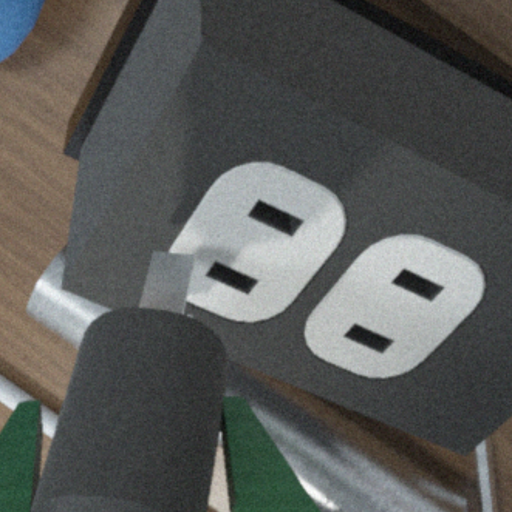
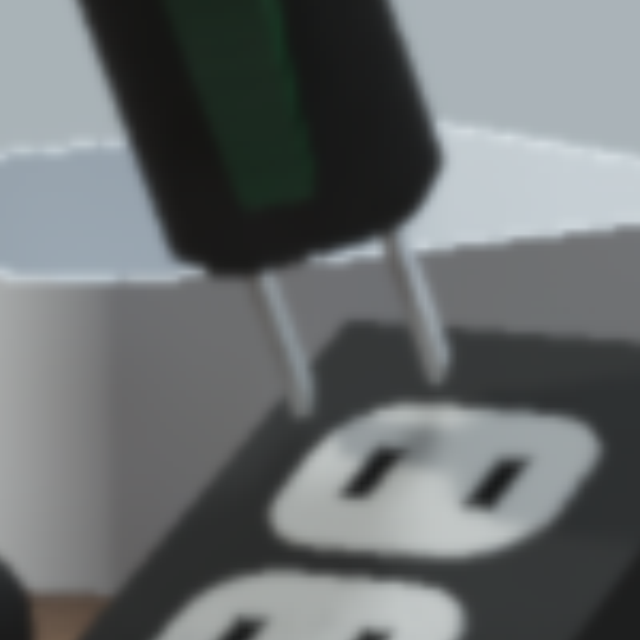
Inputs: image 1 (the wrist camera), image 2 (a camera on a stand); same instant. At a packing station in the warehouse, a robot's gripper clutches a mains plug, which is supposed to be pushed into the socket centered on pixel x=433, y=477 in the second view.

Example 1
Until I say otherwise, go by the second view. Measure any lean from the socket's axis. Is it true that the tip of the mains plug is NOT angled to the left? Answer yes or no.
yes

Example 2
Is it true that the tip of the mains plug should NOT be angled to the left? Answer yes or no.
no

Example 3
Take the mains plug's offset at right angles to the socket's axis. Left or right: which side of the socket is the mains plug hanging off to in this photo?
left

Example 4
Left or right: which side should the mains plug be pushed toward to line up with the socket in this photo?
right

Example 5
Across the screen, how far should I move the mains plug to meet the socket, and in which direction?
3.1 mm to the right

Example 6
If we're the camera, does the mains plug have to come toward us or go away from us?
toward us

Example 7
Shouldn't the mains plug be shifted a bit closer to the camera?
Yes

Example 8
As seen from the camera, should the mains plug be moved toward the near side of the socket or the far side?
near

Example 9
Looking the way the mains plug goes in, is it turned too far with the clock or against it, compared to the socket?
Against it

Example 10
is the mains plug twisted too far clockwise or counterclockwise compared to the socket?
counterclockwise

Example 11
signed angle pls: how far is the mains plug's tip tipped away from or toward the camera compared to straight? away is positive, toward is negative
-9°

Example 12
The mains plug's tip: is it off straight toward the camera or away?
Toward, by 9°.

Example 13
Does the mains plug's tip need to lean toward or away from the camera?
It needs to lean away from the camera.
